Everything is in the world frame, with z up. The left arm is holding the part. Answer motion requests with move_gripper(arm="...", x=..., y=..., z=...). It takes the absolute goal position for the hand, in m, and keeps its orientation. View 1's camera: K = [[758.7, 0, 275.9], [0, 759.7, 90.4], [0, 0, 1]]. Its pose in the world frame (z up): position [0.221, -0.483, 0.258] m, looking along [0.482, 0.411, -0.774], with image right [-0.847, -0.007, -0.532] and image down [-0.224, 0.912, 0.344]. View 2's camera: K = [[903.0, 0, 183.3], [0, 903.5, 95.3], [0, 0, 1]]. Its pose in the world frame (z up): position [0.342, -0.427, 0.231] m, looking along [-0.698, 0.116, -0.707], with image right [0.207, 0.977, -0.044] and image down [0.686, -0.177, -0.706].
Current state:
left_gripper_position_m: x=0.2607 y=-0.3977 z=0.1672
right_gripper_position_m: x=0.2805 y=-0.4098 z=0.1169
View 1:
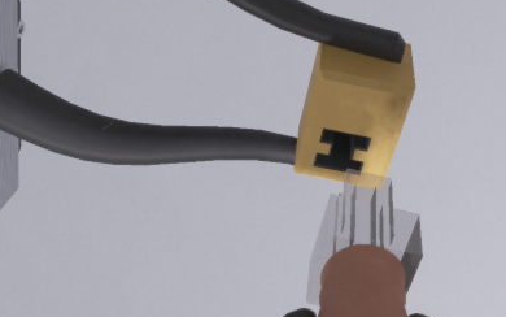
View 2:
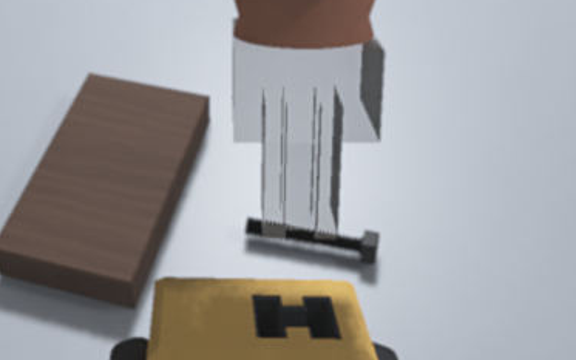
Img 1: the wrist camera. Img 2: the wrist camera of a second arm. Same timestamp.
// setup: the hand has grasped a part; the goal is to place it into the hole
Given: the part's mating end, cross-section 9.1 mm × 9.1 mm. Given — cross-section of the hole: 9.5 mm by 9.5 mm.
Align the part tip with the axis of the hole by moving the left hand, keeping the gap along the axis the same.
move_gripper(arm="left", x=0.2647, y=-0.3989, z=0.1694)
